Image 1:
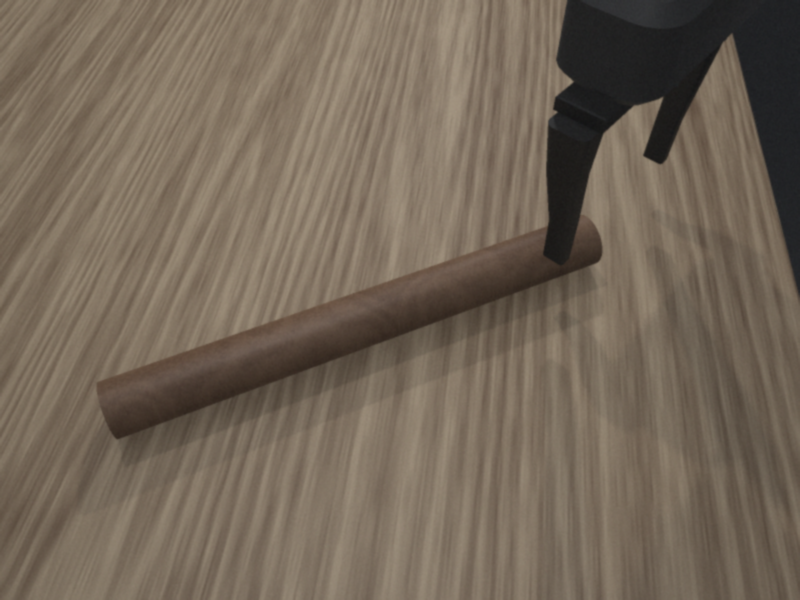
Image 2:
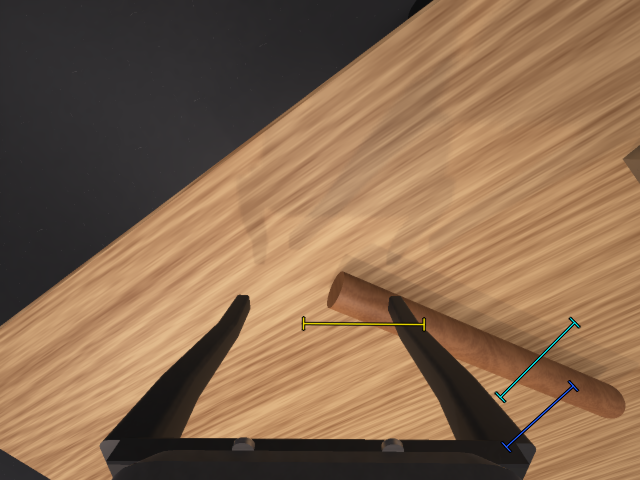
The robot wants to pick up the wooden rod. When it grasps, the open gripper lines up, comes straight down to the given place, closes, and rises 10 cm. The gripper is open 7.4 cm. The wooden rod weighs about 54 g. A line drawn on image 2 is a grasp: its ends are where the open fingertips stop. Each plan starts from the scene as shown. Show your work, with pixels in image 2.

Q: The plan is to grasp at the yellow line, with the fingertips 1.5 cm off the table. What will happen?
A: Open fingertips: (303, 323) and (424, 324)
Way in: a finger hits the wooden rod at (428, 337).
Answer: A finger hits the wooden rod on the way in.

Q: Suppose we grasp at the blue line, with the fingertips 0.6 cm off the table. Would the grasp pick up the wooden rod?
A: Open fingertips: (506, 446) and (573, 386)
Way in: a finger hits the wooden rod at (593, 403).
Answer: No.
